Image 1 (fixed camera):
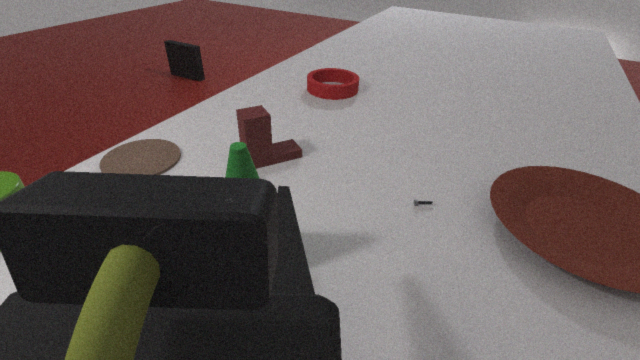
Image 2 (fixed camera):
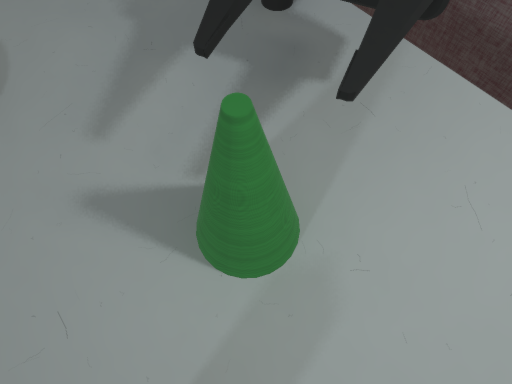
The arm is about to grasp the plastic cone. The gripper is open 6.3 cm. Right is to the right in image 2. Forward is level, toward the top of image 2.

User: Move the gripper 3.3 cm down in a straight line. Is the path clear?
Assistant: Yes.
